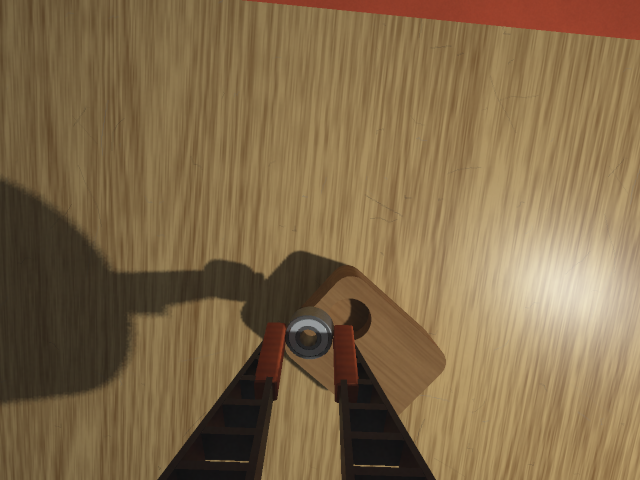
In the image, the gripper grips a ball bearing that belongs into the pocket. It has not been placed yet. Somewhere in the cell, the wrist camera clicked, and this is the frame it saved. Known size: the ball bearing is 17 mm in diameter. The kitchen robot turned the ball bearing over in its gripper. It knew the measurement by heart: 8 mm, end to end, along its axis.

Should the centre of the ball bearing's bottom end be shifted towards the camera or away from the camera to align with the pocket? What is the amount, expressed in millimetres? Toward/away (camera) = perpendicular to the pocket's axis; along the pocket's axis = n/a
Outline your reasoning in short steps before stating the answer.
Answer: Leading end at (311, 327), pocket at (349, 319)
Gap along the axis ≈ 10.6 mm
Pushed straight in, it lands at (312, 317)
Its miss has a component of 4.6 px towards the camera
Scale that way ≈ 2.38 px/mm
Offset = 4.6 / 2.38 = 1.9 mm
Final answer: 1.9 mm away
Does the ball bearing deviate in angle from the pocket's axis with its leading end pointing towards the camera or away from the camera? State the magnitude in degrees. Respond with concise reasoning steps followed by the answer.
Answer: If it were straight, the ball bearing would be seen about 22° from end-on
It's seen about 27° from end-on
Its tail end leans 27 - 22 = 5° away from the camera, so its leading end points towards the camera
Final answer: 5° towards
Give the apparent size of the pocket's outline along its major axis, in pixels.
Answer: 44
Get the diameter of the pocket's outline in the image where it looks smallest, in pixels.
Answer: 42
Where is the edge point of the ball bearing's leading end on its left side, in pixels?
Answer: (289, 328)
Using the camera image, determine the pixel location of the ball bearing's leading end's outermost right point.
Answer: (334, 327)
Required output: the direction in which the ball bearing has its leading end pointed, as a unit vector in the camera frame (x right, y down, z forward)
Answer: [0.10, -0.22, 0.97]
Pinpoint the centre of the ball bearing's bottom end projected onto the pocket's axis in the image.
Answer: (351, 329)
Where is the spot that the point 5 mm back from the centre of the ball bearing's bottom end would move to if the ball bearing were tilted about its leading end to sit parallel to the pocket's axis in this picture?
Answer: (311, 333)
